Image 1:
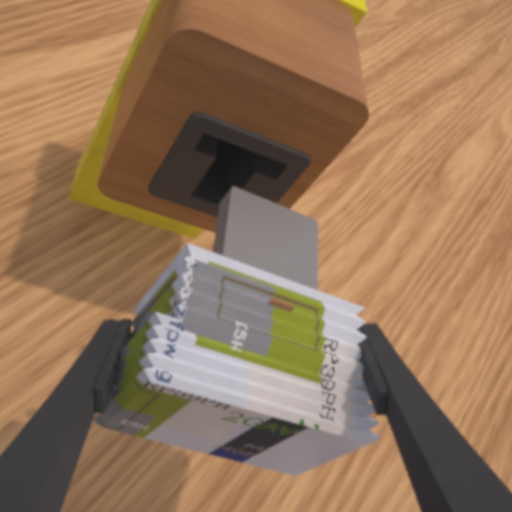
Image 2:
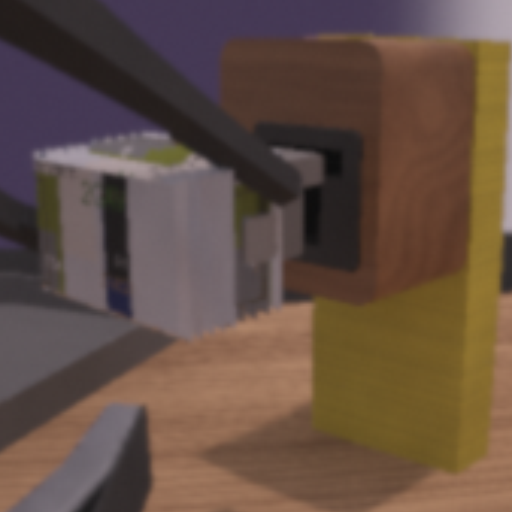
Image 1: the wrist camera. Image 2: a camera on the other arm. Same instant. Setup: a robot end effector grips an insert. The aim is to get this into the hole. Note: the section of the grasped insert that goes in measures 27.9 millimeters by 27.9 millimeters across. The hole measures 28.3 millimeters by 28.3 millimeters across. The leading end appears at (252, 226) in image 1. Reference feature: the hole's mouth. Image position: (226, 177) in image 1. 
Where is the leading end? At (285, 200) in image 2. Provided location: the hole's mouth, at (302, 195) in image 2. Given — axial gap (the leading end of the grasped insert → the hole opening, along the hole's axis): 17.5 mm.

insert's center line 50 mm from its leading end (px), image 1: (237, 390)
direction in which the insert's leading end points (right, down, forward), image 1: [0.08, -0.75, 0.66]
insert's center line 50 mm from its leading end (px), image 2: (137, 232)
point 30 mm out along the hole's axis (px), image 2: (229, 208)
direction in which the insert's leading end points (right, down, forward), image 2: [0.64, -0.20, 0.74]
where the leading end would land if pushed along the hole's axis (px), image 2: (326, 192)
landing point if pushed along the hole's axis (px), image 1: (254, 183)
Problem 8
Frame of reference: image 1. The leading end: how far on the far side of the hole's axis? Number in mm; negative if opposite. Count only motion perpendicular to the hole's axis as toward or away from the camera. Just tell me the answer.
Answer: 2.1
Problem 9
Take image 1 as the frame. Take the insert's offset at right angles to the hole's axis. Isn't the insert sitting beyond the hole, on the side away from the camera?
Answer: Yes
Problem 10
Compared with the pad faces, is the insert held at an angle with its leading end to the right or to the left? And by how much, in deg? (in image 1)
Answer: right, 5 degrees
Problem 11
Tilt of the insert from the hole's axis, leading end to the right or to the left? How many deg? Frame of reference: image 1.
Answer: right, 3 degrees
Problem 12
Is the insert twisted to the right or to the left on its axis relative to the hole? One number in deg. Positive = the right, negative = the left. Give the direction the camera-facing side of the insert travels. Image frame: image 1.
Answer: 1
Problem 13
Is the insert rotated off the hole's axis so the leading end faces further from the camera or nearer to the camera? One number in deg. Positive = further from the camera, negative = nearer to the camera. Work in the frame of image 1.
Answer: -1
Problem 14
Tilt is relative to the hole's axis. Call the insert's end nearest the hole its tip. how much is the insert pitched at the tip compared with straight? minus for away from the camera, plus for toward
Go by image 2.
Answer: +3°
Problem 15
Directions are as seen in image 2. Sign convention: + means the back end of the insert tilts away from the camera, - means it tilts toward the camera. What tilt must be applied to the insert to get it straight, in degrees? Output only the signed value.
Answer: -3
